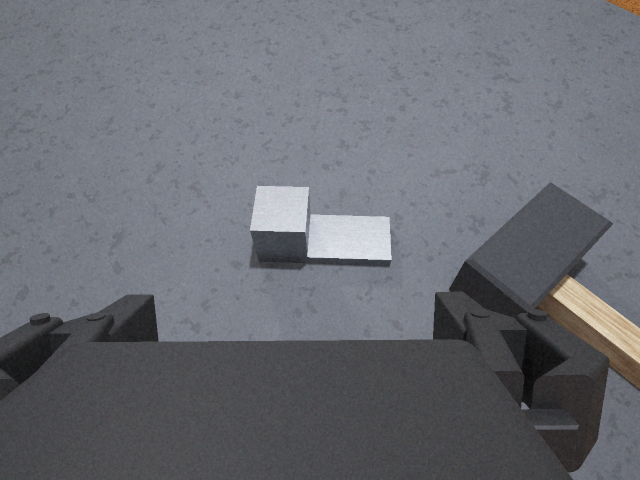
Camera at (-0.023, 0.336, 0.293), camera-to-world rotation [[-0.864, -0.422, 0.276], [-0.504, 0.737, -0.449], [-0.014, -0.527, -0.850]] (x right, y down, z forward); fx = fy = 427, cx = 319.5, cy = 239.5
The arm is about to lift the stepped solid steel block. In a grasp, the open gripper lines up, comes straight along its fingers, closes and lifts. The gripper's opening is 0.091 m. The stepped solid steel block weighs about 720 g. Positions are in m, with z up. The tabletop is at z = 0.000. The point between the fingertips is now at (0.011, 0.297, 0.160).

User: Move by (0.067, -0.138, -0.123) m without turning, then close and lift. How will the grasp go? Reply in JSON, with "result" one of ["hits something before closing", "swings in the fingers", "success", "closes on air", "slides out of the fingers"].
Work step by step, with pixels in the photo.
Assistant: Open fingertips: (266, 189) and (386, 188)
Their height above the table: 0.037 m
Way in: a finger hits the stepped solid steel block at (253, 205).
Answer: {"result": "hits something before closing"}

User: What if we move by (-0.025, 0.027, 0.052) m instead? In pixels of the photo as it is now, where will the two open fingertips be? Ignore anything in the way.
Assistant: (61, 405) and (566, 402)

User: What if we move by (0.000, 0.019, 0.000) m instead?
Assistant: (114, 372) and (409, 370)
